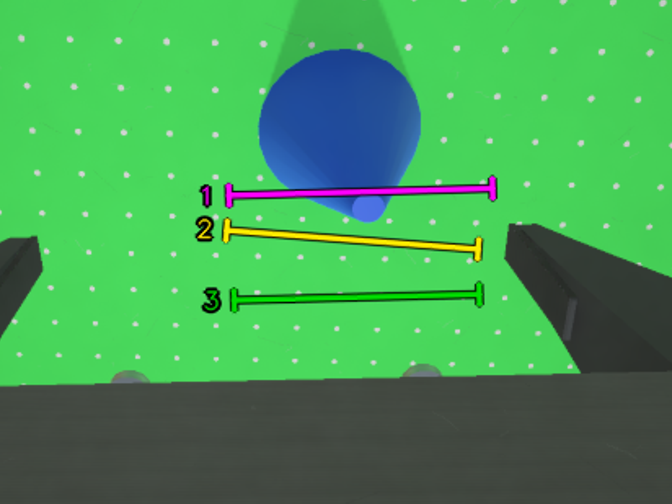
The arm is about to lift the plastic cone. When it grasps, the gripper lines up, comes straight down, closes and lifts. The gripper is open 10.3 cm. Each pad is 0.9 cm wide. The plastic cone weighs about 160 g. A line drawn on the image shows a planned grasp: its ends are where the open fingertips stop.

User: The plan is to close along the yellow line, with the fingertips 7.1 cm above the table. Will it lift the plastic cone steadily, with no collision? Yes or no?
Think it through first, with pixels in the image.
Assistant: Open fingertips: [226, 230] and [478, 249]
Way in: clear.
Between the pads: nothing. They close 0.6 cm to the side of it.
Answer: No
